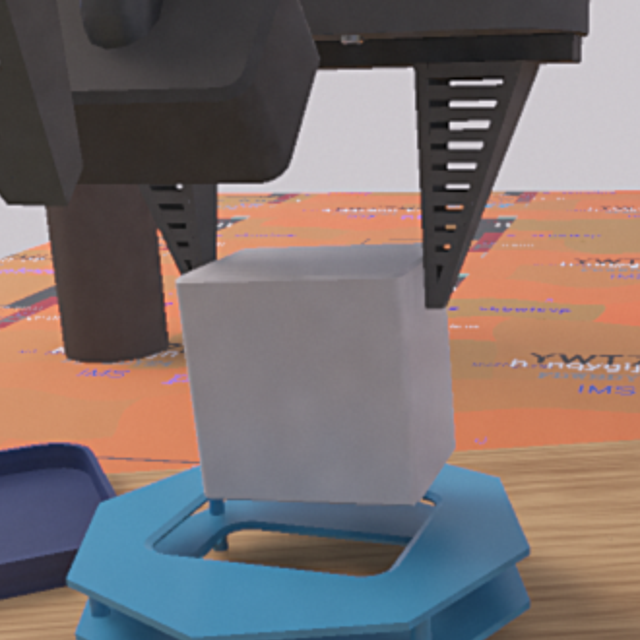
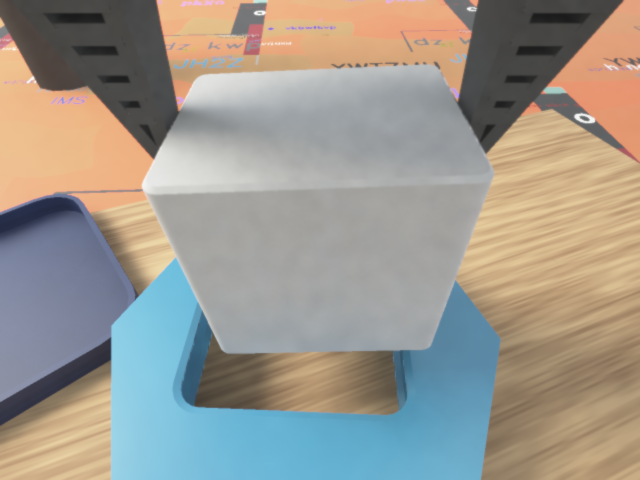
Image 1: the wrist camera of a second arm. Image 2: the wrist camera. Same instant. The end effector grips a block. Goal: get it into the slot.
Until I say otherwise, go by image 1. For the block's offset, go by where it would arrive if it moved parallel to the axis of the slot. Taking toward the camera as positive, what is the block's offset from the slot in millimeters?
-3.8 mm
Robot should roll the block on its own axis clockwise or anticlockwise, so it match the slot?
clockwise
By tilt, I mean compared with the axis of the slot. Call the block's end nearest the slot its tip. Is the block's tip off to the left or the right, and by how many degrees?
The right, 2°
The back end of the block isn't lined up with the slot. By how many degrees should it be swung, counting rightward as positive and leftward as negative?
+2°
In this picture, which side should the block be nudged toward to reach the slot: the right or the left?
It should be nudged toward the left.
